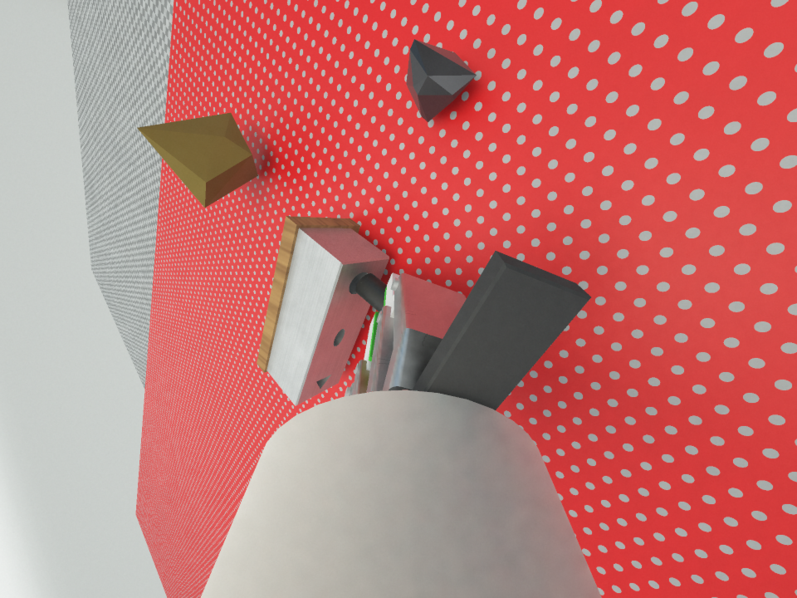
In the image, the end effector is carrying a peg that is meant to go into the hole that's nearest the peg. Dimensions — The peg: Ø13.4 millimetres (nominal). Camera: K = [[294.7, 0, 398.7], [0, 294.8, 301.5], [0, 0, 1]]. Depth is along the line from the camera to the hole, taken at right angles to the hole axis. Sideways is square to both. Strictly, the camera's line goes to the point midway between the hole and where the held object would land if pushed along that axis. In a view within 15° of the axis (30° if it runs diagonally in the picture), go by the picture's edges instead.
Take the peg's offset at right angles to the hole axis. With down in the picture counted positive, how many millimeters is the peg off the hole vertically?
-2 mm
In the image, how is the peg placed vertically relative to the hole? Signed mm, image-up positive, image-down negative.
+2 mm
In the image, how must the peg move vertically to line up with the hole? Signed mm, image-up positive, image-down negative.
-2 mm
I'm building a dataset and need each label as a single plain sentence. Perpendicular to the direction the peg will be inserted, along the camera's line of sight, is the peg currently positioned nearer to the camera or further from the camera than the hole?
It is positioned further from the camera.
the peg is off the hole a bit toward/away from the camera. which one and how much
away, 3 mm
